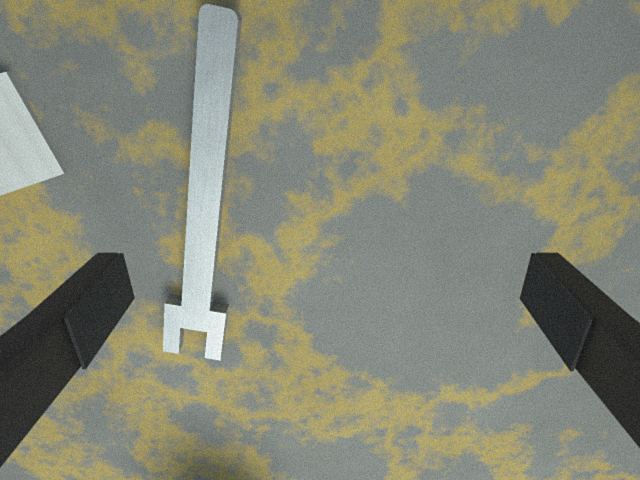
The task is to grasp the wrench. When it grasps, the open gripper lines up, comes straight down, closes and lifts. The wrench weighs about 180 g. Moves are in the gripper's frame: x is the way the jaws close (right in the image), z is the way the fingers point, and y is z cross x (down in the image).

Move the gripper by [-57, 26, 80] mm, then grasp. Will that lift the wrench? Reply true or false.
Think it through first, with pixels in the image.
Open fingertips: [90, 230] and [315, 230]
Their height above the table: 5 mm
Way in: clear.
The fingers overlap it by 3 mm from their tips.
Width at the pads: 16 mm
Once gripped, the pads press on it head-on.
Weight: about 180 g
Center of mass: [203, 228], 1 mm horizontally from the middle of where it's gripped
The pads can hold that.
Answer: true
